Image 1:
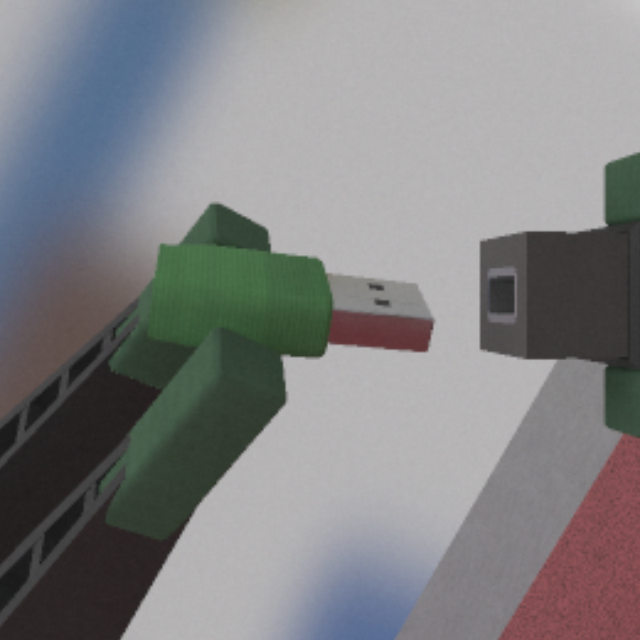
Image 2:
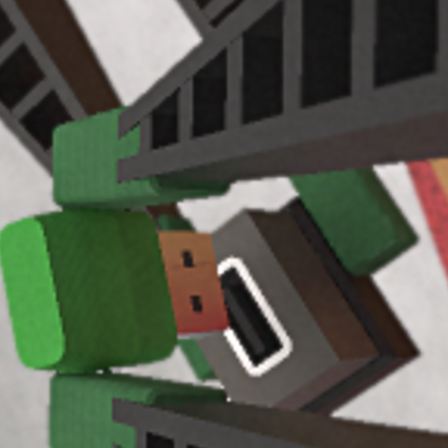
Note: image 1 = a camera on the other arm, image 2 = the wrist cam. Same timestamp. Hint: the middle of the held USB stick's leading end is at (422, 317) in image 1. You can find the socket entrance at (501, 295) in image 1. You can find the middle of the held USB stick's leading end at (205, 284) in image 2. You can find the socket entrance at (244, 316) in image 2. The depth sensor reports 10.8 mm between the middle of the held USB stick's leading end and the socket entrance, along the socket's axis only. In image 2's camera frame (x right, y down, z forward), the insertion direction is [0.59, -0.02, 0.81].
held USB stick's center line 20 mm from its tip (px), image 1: (251, 299)
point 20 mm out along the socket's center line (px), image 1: (343, 295)
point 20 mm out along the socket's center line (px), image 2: (162, 320)
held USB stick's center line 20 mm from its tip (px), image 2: (96, 289)
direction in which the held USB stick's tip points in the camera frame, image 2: [0.68, -0.04, 0.73]
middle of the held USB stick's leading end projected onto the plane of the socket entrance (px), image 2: (247, 283)
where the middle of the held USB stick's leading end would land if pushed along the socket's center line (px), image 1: (508, 316)
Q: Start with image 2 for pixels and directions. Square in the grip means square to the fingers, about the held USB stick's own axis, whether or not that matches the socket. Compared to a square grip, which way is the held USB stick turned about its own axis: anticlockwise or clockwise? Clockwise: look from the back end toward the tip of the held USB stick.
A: anticlockwise
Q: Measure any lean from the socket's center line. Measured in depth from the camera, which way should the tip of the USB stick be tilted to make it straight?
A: Away from the camera
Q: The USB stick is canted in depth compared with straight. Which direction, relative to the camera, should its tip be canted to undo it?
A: Away from the camera
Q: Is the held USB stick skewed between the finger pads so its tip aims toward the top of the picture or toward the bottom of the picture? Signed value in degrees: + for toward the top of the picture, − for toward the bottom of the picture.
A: 2
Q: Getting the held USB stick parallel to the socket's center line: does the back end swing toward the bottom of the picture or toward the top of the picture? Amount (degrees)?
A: 1° up
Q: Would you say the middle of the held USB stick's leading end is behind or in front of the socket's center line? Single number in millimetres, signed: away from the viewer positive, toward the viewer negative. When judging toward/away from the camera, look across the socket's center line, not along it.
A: -0.6
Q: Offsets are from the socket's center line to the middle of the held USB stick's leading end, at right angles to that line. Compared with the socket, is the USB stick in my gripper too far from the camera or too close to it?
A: It's too close to the camera.
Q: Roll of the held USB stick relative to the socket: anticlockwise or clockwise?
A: clockwise
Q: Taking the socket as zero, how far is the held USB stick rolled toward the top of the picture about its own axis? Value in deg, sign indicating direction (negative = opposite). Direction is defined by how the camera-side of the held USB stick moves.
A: -21
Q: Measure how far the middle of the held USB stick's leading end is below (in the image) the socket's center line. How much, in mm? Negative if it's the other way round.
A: -4.0
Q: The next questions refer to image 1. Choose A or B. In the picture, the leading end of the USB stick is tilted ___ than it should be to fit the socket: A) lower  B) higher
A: A
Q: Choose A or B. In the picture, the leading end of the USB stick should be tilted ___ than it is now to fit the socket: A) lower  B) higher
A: B
